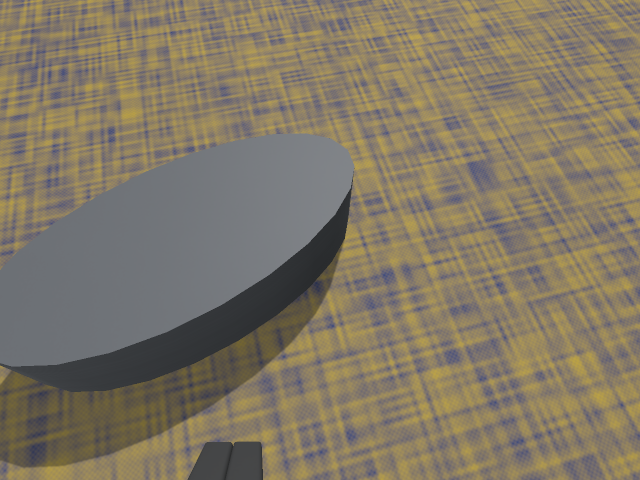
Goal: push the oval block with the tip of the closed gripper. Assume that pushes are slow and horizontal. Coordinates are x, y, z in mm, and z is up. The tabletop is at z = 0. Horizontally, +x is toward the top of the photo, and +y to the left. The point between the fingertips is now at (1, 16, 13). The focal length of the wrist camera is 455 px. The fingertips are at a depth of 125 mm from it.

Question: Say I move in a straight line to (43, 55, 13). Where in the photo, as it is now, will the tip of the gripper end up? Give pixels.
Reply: (123, 328)

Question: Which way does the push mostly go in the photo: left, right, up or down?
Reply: up

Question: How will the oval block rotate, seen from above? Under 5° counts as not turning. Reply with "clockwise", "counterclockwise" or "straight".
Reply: clockwise

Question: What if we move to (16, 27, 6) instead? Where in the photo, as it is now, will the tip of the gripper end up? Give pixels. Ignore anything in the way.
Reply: (203, 421)

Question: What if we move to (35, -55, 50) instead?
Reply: (516, 311)

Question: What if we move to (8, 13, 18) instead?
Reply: (243, 445)
